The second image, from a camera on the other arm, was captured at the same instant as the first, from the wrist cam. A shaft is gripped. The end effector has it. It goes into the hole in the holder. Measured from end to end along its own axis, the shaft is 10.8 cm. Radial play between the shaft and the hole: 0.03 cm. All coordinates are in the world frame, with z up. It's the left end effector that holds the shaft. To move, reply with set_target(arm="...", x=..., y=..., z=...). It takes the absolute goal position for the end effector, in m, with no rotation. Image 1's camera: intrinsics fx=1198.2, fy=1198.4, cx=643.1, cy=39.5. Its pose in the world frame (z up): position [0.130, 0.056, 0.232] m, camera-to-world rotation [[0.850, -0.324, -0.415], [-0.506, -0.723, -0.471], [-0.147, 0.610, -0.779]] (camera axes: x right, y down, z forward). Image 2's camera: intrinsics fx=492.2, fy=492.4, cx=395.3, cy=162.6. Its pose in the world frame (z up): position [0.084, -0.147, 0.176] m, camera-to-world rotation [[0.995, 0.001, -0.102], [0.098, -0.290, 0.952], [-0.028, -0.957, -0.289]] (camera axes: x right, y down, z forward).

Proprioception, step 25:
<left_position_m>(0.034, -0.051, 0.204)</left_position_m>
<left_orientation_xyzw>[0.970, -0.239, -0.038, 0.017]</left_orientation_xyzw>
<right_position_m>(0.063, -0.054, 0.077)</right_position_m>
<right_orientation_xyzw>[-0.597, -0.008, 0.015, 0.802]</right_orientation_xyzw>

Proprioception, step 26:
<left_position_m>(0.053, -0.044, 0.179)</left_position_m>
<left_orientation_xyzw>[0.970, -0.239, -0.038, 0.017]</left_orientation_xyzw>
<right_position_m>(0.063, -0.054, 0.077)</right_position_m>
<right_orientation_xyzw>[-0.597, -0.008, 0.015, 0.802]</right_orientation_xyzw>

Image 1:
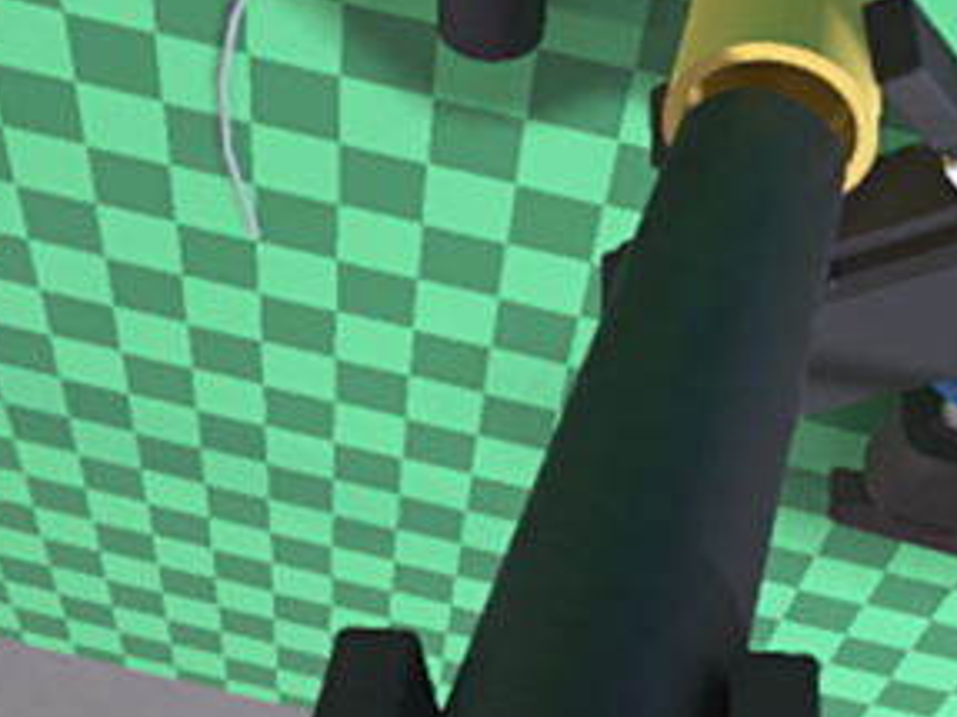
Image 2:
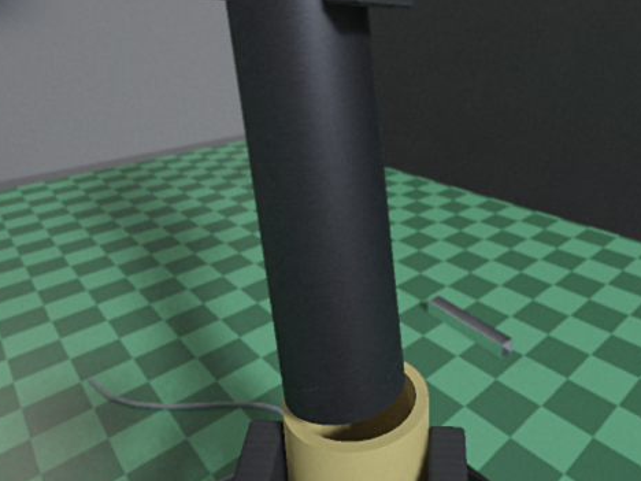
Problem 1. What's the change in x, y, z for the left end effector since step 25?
(0.019, 0.007, -0.025)

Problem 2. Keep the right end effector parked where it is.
set_target(arm="right", x=0.063, y=-0.054, z=0.077)

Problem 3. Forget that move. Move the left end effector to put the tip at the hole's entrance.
set_target(arm="left", x=0.055, y=-0.043, z=0.175)
